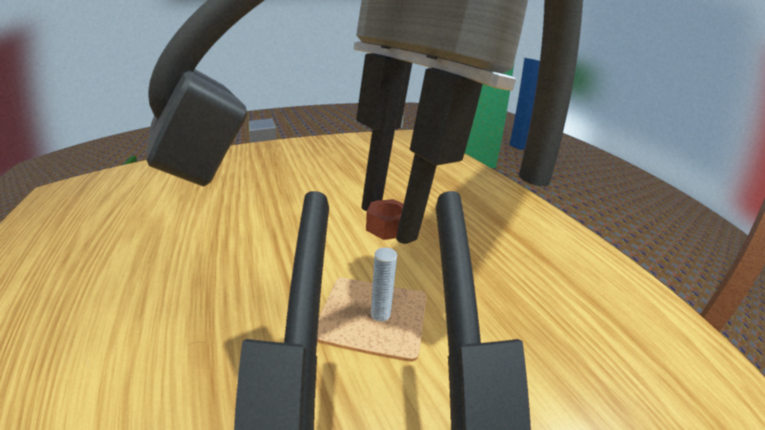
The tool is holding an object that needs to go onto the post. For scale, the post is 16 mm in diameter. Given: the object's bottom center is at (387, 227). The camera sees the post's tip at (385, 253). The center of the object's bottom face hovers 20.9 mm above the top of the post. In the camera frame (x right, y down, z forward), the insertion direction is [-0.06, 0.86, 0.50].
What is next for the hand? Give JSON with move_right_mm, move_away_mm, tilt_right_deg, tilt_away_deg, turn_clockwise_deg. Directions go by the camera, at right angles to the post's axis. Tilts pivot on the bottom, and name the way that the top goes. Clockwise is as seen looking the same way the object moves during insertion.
{"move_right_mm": 0.1, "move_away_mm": 0.1, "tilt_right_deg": 0, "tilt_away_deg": 0, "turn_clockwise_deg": 0}
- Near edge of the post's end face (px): (385, 260)
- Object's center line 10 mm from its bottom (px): (388, 214)
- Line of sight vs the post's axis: 53°
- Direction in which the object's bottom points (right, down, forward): [-0.06, 0.87, 0.50]
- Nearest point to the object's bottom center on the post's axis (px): (388, 227)
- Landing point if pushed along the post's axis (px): (385, 253)
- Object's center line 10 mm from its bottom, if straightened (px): (389, 214)
